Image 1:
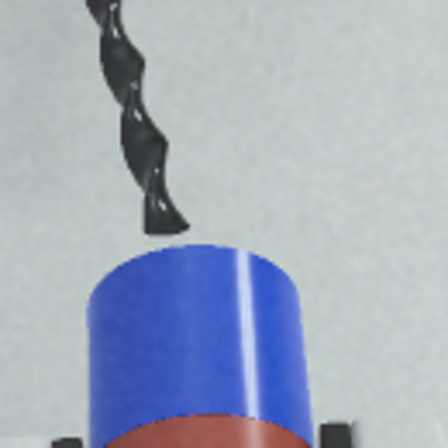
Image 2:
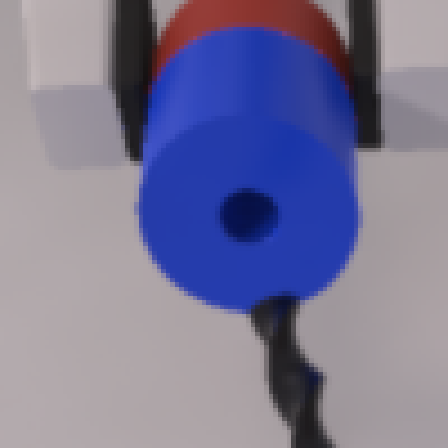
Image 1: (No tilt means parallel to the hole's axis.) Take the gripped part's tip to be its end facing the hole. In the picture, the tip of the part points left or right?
right
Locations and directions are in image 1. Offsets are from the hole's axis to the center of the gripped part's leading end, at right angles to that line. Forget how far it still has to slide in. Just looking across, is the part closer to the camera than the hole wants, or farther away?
farther away
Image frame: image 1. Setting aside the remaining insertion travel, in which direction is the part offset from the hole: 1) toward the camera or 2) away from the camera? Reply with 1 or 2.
2
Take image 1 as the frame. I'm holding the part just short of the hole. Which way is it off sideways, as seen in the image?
Left.
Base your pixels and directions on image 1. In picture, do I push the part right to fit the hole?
Yes
